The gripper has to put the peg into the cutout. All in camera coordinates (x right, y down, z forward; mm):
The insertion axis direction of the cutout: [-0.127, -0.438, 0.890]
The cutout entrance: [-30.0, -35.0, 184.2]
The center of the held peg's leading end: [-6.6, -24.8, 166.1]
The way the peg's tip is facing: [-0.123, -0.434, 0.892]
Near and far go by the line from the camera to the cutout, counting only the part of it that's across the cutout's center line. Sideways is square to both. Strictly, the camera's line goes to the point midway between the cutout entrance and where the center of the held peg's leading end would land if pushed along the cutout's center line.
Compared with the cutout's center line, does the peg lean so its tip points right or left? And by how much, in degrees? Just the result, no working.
0 deg
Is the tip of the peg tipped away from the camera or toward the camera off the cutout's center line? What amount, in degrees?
0 deg
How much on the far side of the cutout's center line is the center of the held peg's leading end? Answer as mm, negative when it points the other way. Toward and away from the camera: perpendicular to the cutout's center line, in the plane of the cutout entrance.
2.5
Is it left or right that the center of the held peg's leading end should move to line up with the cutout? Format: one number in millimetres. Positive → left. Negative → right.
20.5
